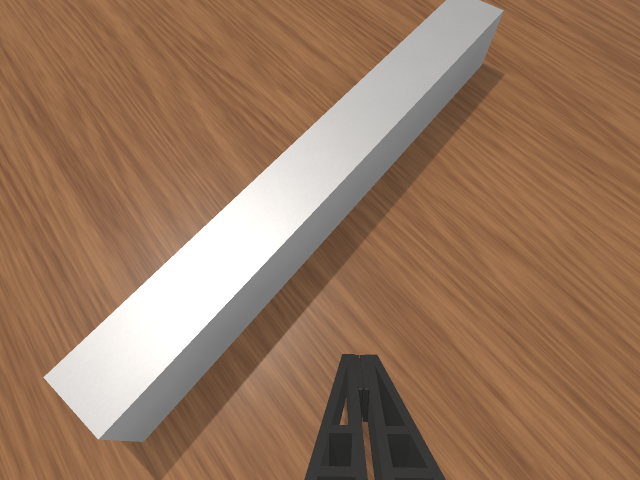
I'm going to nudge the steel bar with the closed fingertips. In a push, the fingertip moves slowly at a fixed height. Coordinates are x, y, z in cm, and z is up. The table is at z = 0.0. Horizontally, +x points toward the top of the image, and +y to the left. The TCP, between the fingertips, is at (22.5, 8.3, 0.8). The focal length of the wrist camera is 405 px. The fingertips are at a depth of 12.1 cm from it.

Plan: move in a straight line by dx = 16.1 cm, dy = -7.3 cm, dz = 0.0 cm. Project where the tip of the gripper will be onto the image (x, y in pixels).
(496, 23)

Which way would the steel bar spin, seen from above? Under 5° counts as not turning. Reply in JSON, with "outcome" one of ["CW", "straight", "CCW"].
{"outcome": "straight"}

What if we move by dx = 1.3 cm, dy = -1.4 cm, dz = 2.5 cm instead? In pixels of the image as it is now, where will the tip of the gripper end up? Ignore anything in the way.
(419, 299)

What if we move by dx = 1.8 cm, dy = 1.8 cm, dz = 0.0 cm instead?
(301, 312)
